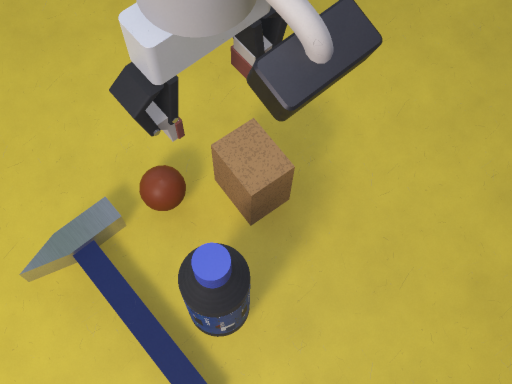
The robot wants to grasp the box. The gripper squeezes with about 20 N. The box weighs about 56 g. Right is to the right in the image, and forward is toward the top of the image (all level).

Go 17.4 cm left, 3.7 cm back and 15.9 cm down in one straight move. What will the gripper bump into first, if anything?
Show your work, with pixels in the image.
Path of the gripper's tip: [208, 98] to [34, 219]
Height above the table: 17.5 cm to 1.6 cm
Nothing is in the way.
Answer: Nothing
